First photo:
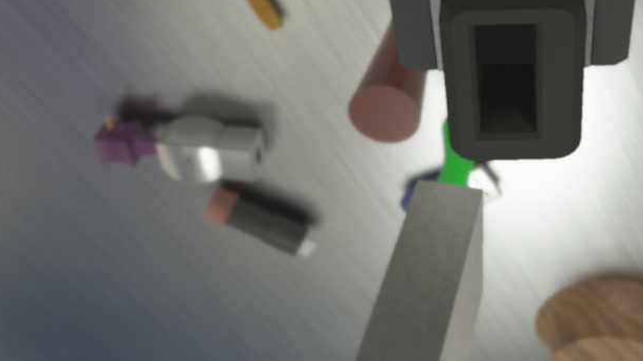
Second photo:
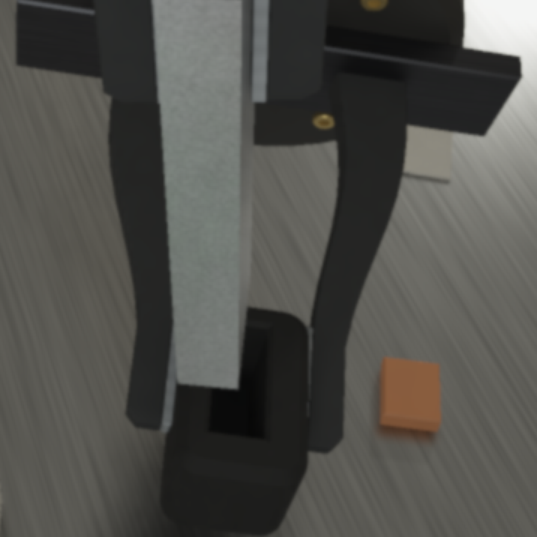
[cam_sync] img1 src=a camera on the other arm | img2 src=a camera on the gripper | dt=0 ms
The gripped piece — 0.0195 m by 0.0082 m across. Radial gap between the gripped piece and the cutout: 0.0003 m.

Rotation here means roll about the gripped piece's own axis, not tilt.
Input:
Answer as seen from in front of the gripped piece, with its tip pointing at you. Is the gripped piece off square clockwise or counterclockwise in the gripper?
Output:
counterclockwise
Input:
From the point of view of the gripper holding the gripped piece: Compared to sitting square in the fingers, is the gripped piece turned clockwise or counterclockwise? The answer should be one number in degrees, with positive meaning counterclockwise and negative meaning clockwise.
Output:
-7
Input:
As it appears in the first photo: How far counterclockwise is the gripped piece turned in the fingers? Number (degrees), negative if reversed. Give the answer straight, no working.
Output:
-7
